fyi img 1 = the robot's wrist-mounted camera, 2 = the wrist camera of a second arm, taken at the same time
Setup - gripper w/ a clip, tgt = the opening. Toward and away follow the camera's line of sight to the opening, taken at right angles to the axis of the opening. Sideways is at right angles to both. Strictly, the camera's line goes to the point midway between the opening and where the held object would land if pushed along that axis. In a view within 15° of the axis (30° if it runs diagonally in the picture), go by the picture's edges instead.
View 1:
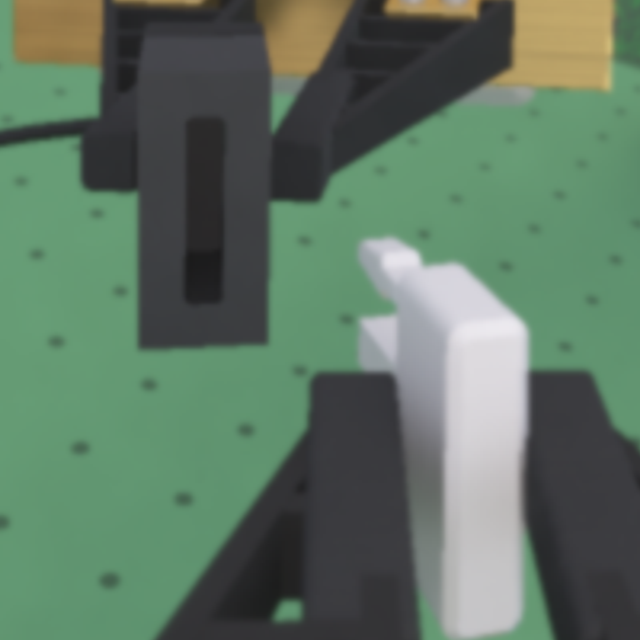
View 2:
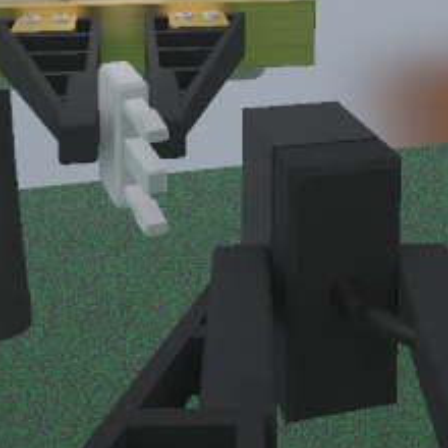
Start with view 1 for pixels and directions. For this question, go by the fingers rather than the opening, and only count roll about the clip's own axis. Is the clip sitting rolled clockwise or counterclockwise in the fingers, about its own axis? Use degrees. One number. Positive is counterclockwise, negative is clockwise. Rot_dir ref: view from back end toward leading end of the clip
0

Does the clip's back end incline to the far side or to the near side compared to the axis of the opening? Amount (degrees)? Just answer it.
2° to the near side

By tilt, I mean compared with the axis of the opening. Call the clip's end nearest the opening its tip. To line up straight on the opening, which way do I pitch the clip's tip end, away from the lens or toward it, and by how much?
Toward the lens, 2°

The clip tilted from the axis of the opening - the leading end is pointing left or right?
left

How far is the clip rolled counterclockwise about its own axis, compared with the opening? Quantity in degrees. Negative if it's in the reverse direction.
0

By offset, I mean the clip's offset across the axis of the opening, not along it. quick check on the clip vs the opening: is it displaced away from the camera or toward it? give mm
away from the camera, 6.9 mm

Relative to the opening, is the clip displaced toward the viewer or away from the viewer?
Away from the viewer
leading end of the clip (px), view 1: [376, 337]
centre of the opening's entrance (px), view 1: [204, 211]
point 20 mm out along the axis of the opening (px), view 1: [205, 278]
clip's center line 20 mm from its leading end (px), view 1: [438, 418]
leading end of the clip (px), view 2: [157, 182]
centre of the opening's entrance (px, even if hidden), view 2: [289, 209]
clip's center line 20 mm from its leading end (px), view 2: [129, 142]
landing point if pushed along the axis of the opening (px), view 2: [181, 247]
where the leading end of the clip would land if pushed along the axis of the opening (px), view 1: [348, 239]

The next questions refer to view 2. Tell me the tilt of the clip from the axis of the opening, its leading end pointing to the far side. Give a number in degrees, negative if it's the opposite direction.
7

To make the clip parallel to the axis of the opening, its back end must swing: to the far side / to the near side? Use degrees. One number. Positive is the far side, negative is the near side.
7
